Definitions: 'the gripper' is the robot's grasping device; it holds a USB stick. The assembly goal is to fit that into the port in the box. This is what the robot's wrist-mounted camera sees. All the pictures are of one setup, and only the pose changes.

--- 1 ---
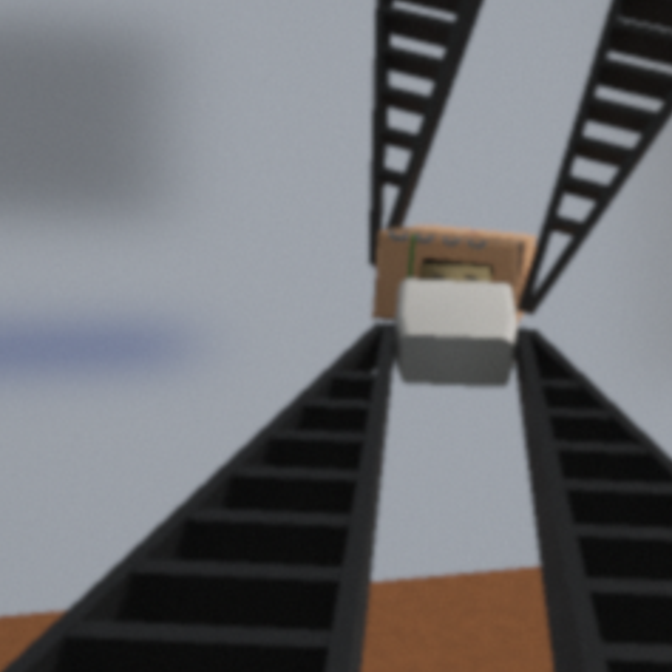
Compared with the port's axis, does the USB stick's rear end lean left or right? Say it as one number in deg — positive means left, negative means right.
-8
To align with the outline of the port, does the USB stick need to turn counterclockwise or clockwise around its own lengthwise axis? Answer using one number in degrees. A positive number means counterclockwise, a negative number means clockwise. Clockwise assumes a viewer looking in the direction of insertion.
-2
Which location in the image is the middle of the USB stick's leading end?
(453, 277)
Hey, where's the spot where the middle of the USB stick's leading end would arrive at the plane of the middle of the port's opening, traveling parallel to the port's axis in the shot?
(456, 275)
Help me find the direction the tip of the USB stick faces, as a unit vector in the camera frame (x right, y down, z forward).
[0.02, -0.33, 0.94]

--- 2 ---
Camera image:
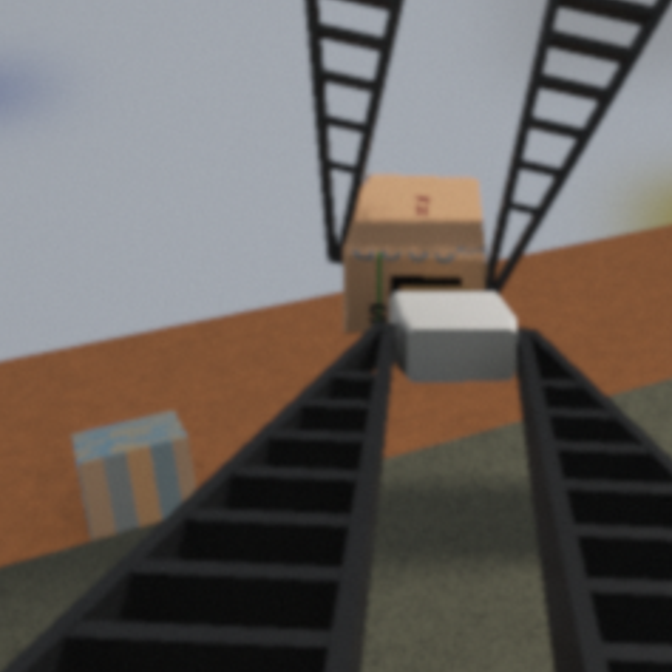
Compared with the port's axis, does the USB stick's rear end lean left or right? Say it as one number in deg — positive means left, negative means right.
-7
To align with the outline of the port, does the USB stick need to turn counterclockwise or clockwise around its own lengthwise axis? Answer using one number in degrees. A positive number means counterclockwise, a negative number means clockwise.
0
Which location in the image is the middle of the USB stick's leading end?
(435, 299)
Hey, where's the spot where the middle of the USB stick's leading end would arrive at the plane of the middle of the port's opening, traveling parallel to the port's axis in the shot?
(435, 290)
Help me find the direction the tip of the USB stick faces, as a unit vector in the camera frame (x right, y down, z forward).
[-0.11, -0.19, 0.98]

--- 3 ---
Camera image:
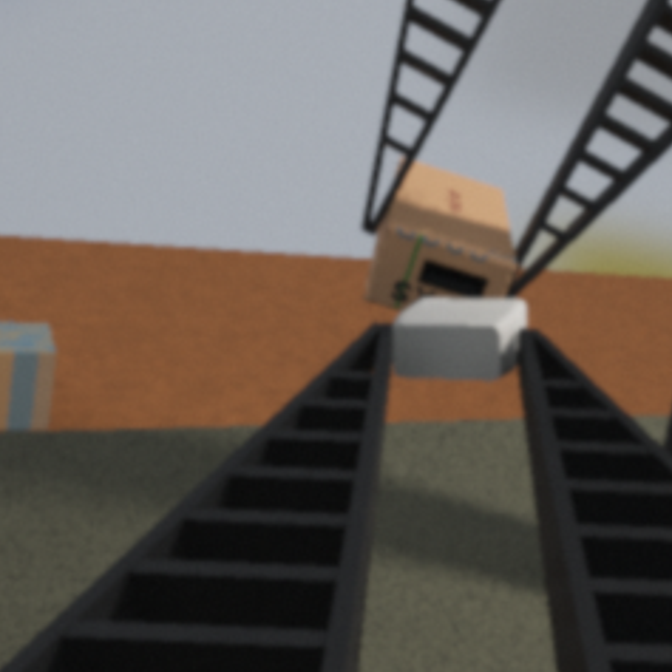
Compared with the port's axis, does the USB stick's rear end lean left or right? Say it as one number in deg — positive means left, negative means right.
12
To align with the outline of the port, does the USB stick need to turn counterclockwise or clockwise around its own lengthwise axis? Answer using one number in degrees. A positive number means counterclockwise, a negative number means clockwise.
-22
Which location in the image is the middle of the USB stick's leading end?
(485, 311)
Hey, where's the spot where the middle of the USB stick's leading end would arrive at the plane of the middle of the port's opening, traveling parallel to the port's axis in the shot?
(482, 281)
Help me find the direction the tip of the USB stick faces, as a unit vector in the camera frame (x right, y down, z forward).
[0.24, -0.10, 0.97]

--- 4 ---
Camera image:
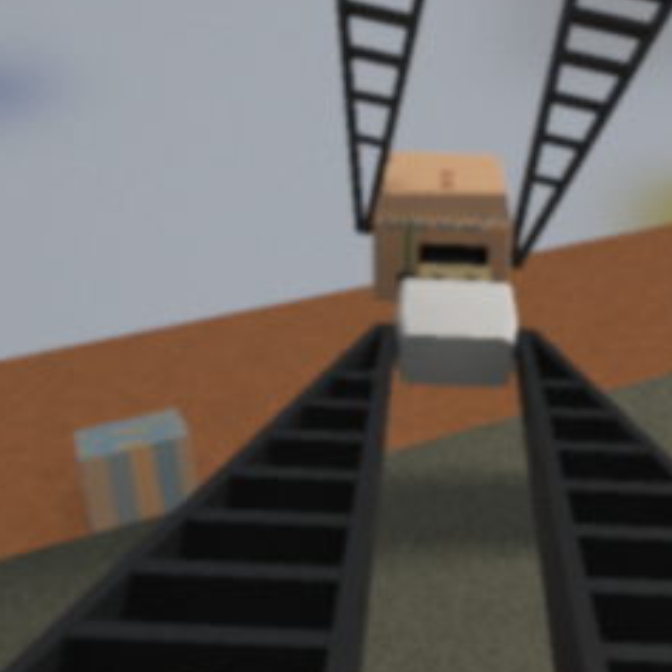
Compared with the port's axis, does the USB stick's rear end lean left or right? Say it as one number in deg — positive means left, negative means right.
0
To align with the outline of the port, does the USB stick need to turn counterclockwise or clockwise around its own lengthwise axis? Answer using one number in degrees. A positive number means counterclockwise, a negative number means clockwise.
0
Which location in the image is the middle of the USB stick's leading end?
(453, 277)
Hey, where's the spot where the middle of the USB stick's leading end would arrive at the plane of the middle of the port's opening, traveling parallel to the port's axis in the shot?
(453, 257)
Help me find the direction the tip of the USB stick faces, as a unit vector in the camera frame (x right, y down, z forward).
[0.02, -0.33, 0.94]

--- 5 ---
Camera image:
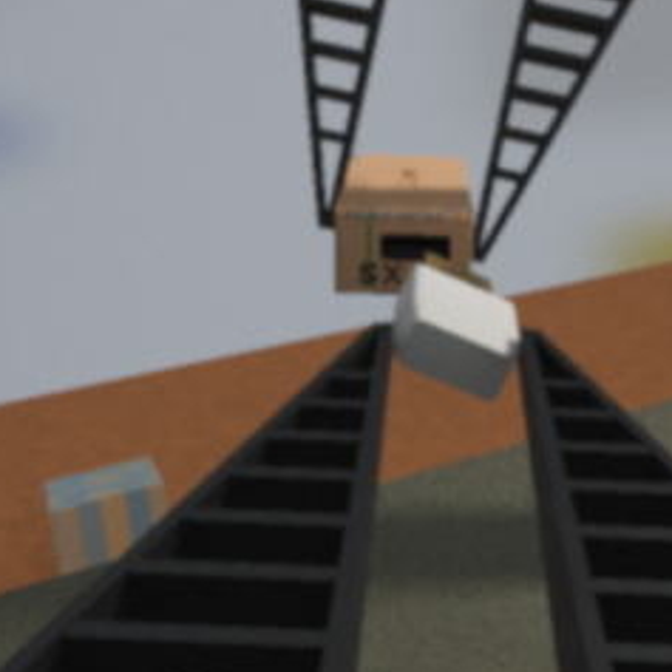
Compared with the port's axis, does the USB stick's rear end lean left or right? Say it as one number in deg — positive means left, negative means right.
2
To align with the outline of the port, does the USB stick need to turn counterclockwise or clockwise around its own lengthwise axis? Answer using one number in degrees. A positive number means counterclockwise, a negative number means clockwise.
22
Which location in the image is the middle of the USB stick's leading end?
(453, 277)
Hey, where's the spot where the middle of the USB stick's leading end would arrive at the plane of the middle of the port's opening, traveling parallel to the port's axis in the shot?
(452, 259)
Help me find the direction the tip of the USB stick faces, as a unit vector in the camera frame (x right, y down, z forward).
[0.02, -0.33, 0.94]

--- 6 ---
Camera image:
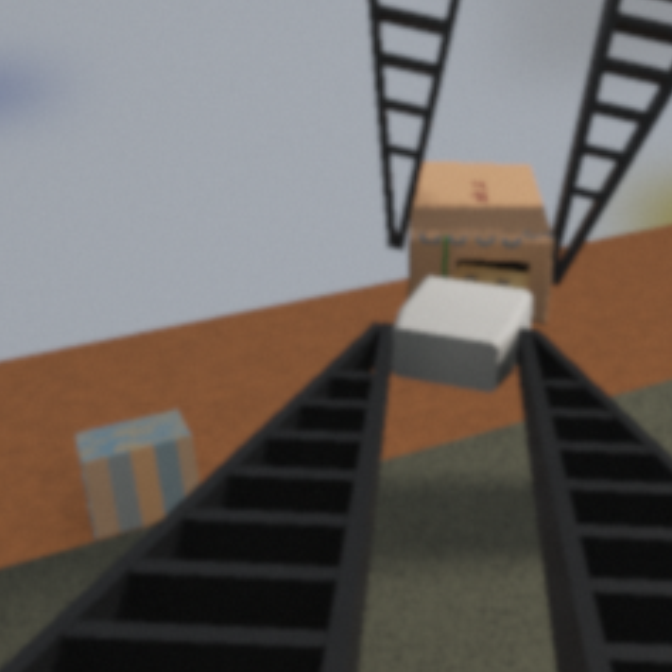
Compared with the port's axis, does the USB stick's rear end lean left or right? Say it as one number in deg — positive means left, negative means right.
15
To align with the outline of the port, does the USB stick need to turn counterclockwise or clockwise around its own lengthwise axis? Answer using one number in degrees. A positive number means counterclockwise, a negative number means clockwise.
0
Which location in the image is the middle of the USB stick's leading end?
(493, 280)
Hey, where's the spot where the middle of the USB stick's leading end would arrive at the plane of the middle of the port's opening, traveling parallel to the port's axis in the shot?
(493, 273)
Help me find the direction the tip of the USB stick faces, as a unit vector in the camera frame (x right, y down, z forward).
[0.29, -0.31, 0.91]

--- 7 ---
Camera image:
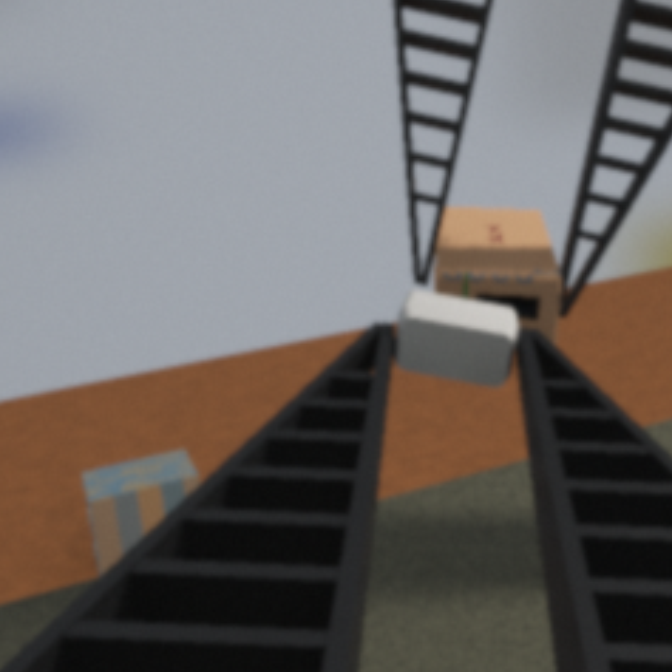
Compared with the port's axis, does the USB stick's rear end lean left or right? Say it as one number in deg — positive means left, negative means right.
1
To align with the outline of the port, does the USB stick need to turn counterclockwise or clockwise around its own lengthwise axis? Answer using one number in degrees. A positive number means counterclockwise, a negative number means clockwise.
8
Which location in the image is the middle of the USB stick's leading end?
(459, 311)
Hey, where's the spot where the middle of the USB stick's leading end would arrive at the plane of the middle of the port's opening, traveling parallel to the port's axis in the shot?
(458, 269)
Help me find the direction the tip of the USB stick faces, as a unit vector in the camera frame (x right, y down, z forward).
[0.06, -0.11, 0.99]

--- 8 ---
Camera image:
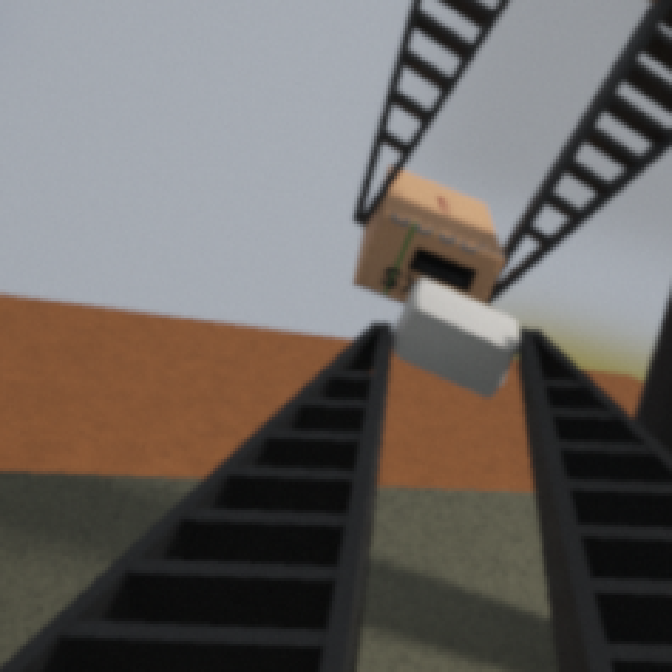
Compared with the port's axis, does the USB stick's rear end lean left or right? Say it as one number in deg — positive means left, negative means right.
4
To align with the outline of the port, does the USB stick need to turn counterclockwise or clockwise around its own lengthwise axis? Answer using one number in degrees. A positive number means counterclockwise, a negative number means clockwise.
1
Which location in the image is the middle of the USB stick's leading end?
(460, 305)
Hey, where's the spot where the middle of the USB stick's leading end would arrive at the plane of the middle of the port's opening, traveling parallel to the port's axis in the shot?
(455, 276)
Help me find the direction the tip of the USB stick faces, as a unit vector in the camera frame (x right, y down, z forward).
[0.07, -0.14, 0.99]
